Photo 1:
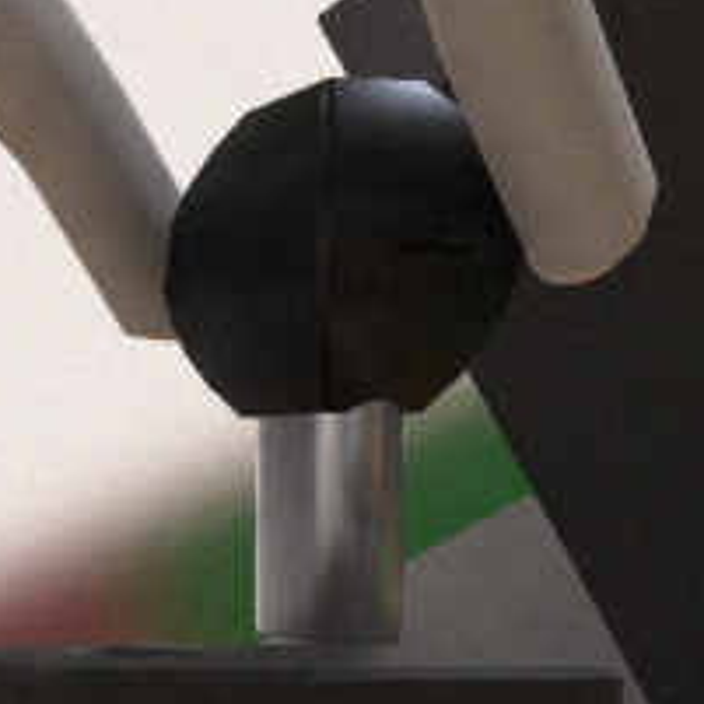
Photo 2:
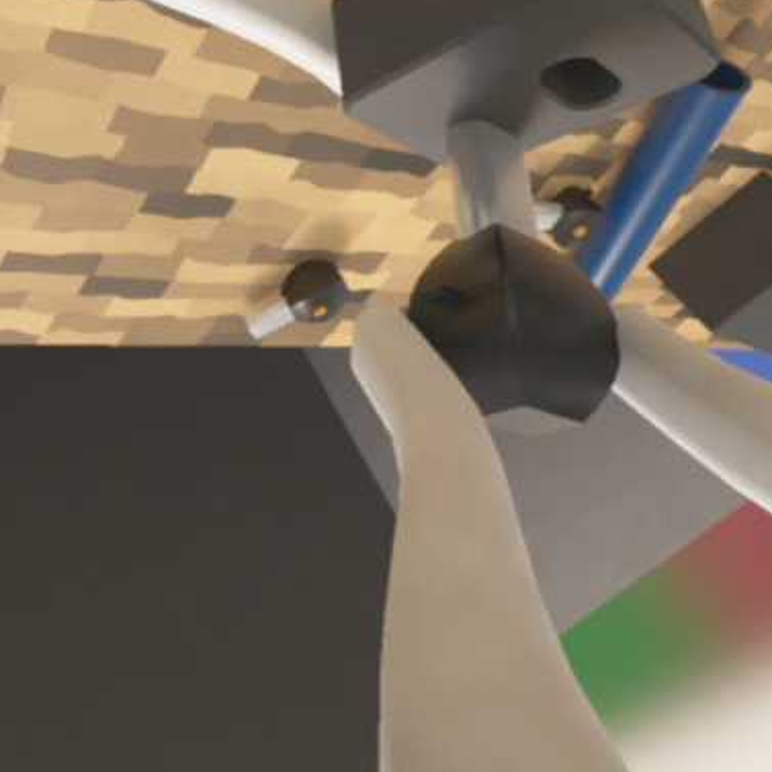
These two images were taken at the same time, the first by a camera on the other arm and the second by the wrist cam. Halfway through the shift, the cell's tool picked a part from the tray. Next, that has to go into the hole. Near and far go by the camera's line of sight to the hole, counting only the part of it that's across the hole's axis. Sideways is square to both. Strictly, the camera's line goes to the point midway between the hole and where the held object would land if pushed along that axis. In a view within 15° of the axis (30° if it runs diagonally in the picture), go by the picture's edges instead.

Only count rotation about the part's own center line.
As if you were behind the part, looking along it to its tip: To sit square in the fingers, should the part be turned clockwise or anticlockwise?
anticlockwise

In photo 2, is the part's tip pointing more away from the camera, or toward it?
away

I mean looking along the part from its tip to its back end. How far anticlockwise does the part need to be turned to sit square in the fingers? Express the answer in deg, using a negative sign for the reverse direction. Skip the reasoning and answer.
-32

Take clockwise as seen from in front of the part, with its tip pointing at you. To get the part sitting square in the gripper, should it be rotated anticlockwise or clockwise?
clockwise
